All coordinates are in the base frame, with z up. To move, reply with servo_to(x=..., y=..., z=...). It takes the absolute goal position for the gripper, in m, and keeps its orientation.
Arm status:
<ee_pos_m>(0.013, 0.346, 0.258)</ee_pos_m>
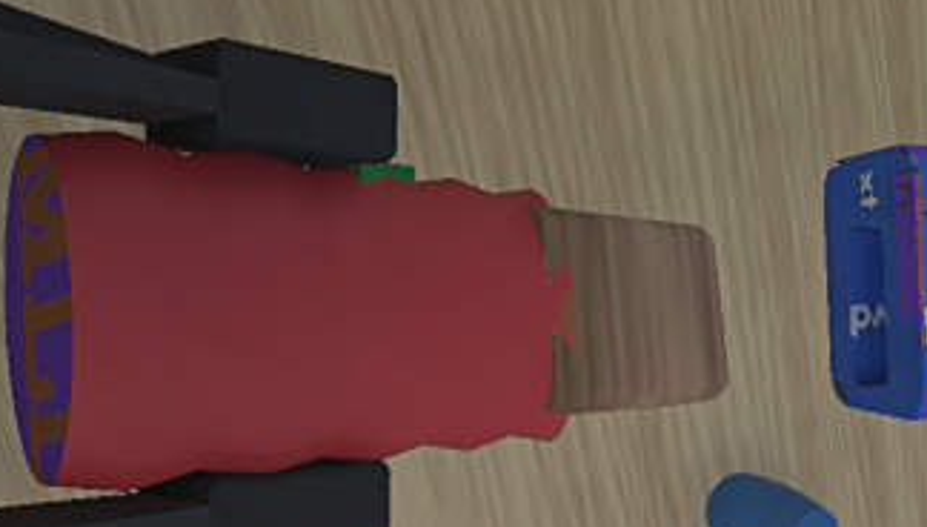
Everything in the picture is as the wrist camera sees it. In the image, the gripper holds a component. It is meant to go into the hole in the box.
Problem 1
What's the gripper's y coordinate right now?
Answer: 0.346
